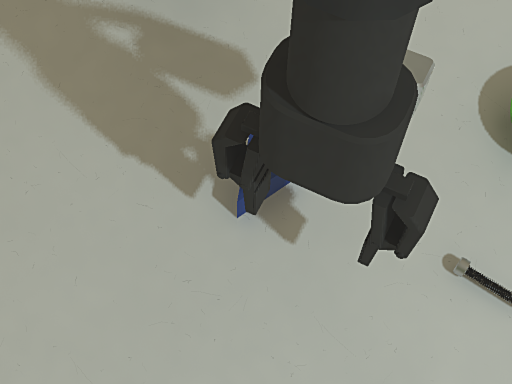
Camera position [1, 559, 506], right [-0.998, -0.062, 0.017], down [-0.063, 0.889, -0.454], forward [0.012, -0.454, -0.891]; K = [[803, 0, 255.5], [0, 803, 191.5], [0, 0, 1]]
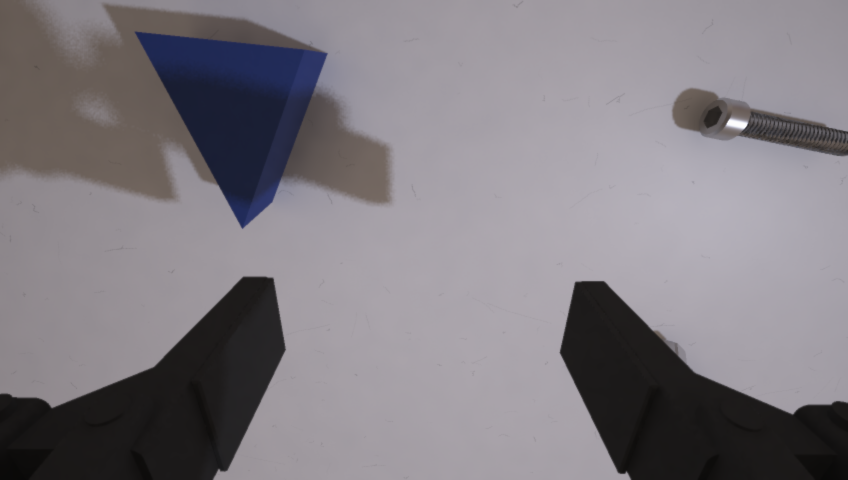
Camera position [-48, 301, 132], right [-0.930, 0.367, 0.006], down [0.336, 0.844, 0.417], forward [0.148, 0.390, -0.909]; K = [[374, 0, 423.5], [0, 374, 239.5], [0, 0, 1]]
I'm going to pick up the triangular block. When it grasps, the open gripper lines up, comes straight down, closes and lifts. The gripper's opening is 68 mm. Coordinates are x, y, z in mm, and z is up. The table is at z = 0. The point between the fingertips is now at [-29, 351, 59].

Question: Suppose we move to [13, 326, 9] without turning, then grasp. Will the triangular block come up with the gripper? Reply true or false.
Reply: true

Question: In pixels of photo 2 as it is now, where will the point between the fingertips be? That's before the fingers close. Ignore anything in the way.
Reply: [285, 211]

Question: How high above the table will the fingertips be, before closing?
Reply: 9 mm
